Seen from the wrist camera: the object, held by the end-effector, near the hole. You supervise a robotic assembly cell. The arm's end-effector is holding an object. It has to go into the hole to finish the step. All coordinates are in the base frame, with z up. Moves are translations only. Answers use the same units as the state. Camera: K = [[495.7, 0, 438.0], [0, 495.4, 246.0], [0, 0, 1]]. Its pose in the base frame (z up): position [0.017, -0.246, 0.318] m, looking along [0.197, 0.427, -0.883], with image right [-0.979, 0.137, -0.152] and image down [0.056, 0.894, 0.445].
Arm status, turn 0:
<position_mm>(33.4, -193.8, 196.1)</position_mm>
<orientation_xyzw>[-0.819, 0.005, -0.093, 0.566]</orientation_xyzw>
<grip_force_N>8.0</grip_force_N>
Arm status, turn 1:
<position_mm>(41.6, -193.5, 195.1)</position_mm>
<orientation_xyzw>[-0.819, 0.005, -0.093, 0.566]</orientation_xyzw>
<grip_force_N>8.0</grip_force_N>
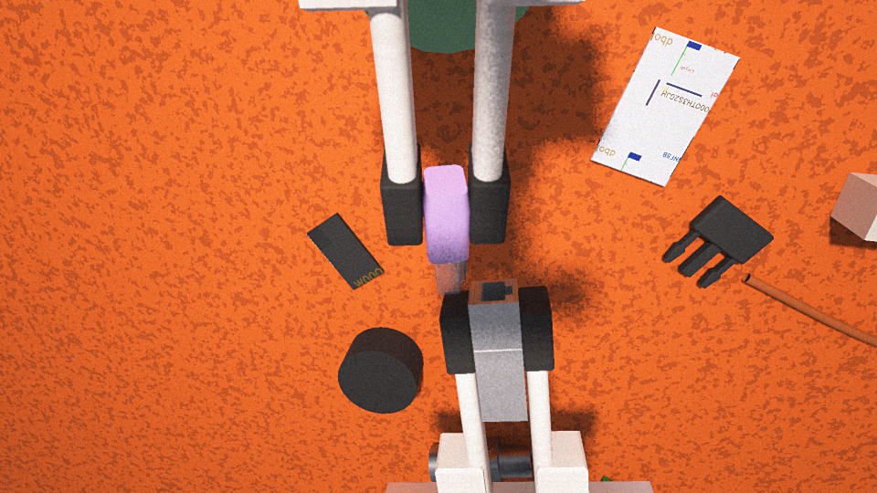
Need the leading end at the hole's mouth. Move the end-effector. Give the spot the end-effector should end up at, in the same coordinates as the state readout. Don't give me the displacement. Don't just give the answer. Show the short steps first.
Now at (41.6, -193.5, 195.1)
Move by (-13.8, 4.5, 0.3)
x: 41.6 - 13.8 = 27.8
y: -193.5 + 4.5 = -189.0
z: 195.1 + 0.3 = 195.4
=> (27.8, -189.0, 195.4)
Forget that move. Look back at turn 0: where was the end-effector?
(33.4, -193.8, 196.1)
